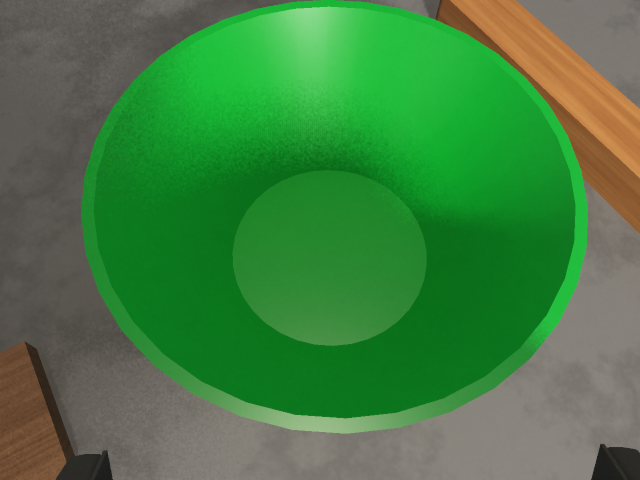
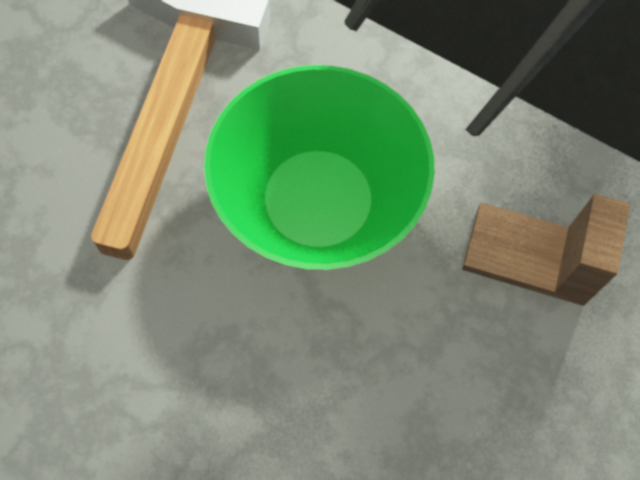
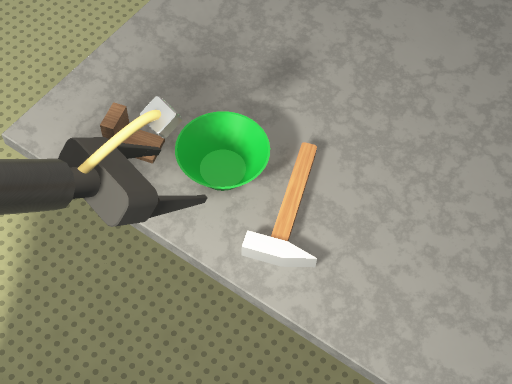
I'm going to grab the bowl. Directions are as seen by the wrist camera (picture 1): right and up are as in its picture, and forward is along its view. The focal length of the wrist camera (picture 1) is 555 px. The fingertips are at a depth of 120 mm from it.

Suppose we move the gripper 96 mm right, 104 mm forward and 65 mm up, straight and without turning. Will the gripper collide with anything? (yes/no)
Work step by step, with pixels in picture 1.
Path of the gripper's tip: [355, 466] to [574, 200]
Height above the table: 66 mm to 4 mm
After 25 mm, a finger hits the bowl at [199, 392].
Answer: yes
